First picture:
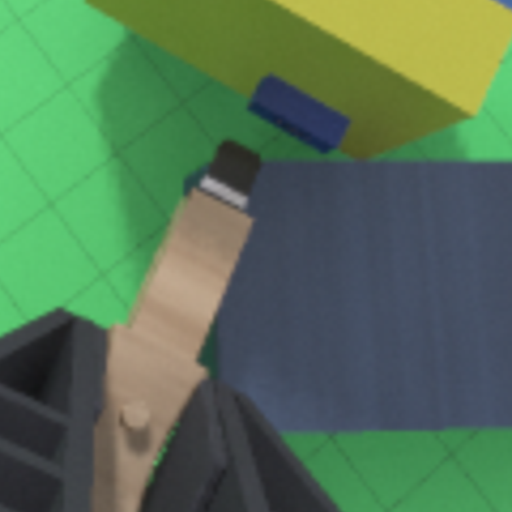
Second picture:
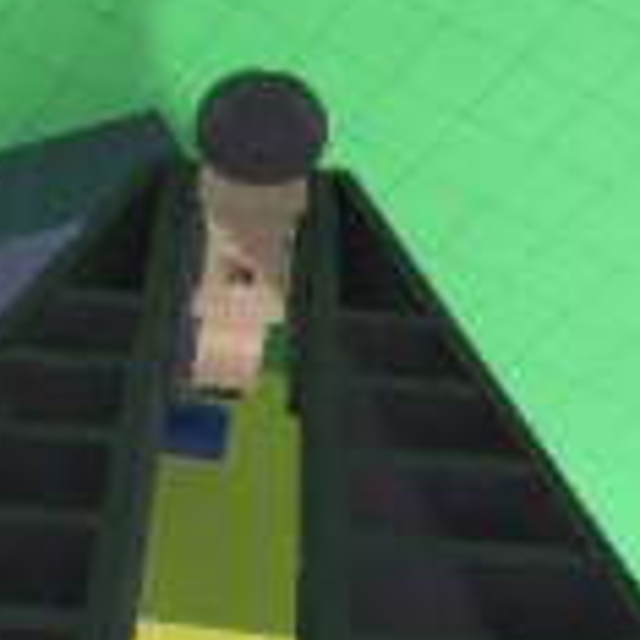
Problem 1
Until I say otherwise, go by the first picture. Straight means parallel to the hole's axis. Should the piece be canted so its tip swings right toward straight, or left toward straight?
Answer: Right
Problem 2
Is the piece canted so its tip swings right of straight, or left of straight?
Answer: Left
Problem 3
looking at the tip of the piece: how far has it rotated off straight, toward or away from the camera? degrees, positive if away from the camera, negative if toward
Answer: +8.3°
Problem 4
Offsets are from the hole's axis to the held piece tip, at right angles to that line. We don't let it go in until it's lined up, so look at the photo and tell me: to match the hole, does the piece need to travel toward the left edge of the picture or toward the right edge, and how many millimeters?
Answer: Toward the right edge, 3.2 mm
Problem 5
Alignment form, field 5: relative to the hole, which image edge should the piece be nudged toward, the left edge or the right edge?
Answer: Right edge
